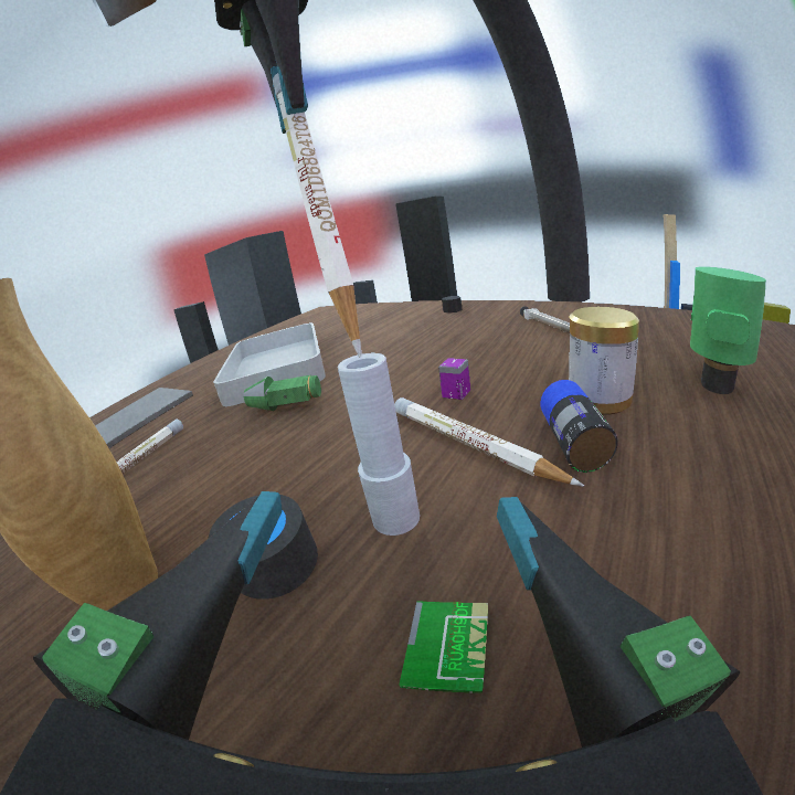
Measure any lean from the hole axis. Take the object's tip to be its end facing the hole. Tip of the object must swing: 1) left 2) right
1

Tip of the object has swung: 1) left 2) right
2

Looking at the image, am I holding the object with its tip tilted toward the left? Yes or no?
No

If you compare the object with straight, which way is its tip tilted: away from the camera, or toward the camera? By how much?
Toward the camera, 20 degrees

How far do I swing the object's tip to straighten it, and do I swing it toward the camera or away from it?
20°, away from the camera

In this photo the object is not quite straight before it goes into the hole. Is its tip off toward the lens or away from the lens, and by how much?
Toward the lens, 20°
